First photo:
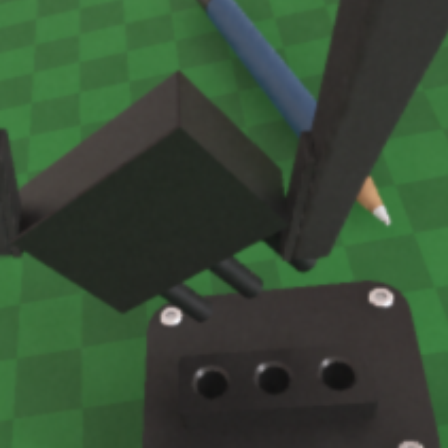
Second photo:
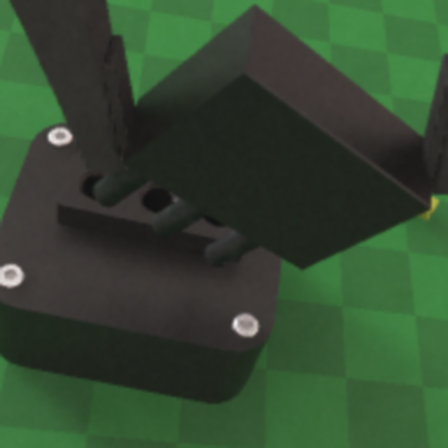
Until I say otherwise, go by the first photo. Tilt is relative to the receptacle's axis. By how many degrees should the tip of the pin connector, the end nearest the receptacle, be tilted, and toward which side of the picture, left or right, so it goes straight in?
30° to the left

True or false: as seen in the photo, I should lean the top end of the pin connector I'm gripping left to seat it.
False

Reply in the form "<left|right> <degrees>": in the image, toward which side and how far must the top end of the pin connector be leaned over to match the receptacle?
right 30

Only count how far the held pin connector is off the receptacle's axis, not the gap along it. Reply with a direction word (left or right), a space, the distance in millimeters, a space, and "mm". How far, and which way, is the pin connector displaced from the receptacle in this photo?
left 1 mm

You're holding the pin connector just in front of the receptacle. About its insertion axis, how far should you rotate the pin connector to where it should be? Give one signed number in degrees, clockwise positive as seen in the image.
+2°

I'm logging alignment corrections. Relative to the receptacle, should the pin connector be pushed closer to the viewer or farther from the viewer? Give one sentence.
It should be pushed closer to the viewer.

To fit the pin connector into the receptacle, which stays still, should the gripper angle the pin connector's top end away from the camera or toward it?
Angle the top end 2 degrees toward the camera.
